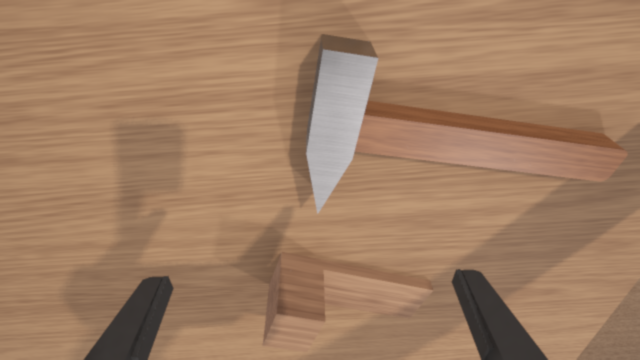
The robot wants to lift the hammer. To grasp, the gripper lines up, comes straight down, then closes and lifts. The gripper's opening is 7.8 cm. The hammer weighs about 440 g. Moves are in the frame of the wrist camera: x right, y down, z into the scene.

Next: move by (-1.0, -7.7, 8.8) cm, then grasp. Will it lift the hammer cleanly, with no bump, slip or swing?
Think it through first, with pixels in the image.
Open fingertips: (223, 86) and (370, 84)
Their height above the table: 0.8 cm
Way in: clear.
The fingers overlap it by 1.7 cm from their tips.
Width at the pads: 2.6 cm
Once gripped, the pads press on it about 10° from head-on.
Weight: about 440 g
Center of mass: (349, 121), 2.0 cm horizontally from the middle of where it's gripped
The pads can hold that.
Answer: Yes.

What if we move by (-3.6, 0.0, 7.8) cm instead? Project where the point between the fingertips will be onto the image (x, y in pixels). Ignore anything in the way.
(244, 234)
